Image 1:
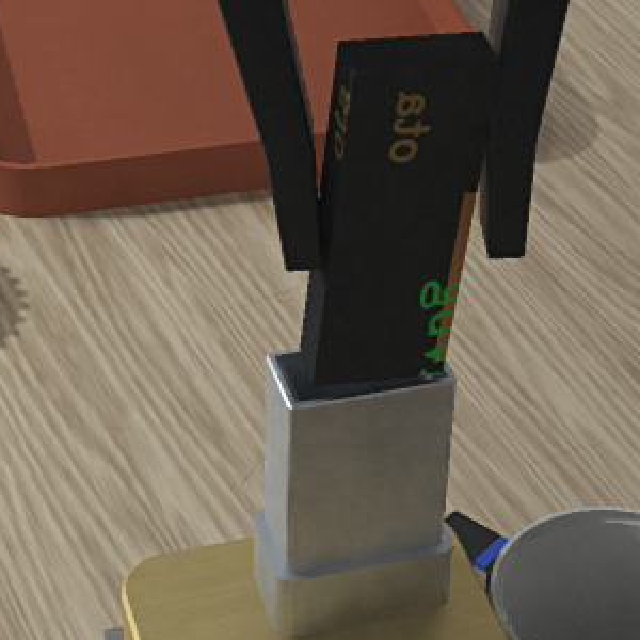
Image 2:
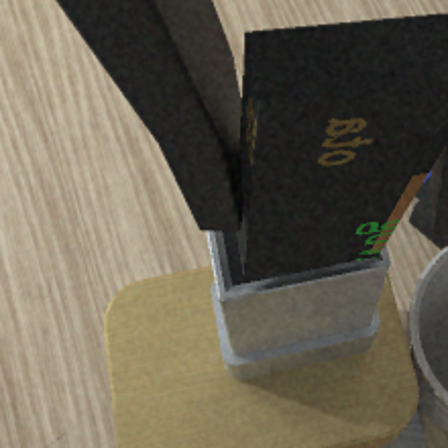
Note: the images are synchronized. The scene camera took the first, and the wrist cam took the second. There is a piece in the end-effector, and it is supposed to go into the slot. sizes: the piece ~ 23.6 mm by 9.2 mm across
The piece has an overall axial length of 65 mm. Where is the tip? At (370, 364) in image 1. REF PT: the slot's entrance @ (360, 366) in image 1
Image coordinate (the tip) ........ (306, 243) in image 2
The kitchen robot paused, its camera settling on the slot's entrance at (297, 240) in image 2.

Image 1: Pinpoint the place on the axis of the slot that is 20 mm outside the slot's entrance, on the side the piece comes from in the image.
(365, 274)

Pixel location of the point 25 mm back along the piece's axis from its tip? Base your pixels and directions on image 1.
(387, 253)

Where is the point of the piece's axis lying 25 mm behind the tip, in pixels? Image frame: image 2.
(322, 193)

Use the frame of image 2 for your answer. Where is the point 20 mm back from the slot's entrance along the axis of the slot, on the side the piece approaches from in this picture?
(299, 194)

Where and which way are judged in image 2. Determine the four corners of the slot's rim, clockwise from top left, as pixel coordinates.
(221, 226), (359, 200), (373, 254), (231, 283)

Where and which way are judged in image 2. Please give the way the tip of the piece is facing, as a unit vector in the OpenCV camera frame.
[-0.15, 0.37, 0.92]

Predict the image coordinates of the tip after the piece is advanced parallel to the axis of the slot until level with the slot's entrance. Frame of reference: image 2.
(306, 245)

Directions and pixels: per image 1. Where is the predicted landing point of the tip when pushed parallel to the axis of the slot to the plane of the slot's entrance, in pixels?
(370, 369)

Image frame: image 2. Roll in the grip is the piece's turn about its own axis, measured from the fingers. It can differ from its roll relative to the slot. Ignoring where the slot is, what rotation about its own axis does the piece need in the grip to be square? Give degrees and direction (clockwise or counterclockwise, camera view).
12° clockwise

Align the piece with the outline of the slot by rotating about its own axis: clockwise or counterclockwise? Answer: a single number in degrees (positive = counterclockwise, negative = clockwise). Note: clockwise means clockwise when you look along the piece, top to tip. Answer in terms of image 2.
2

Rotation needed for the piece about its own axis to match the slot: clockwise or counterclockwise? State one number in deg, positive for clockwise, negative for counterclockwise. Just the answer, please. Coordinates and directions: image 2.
-2

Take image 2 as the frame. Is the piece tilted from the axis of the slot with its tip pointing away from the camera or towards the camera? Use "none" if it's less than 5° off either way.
none

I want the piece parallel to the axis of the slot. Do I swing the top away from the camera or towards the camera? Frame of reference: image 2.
Away

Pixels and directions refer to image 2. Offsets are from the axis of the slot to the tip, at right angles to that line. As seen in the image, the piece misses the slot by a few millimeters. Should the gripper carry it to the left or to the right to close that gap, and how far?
To the left, 2 mm

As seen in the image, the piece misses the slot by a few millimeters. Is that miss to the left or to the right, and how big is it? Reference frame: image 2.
To the right, 2 mm

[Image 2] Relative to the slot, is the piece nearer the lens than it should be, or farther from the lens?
Nearer

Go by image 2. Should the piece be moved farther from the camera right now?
Yes

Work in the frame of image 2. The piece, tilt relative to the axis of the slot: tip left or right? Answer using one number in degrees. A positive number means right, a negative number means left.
-4

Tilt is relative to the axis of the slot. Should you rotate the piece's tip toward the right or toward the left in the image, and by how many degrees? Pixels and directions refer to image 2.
Toward the right, 4°
